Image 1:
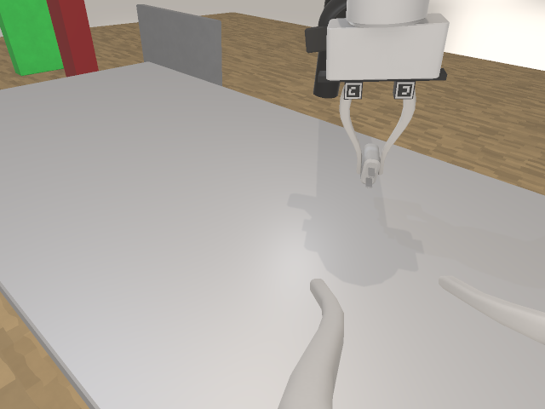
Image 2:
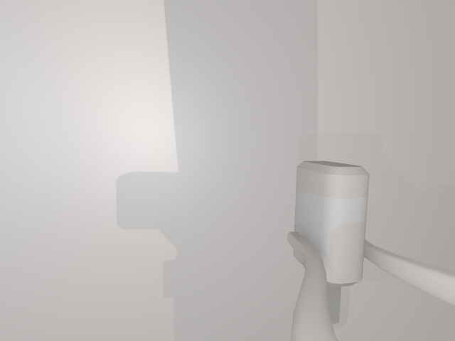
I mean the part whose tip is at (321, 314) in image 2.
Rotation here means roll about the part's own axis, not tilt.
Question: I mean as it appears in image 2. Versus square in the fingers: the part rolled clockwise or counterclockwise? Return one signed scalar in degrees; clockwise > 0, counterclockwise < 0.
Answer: -7.3

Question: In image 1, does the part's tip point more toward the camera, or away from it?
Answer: Toward
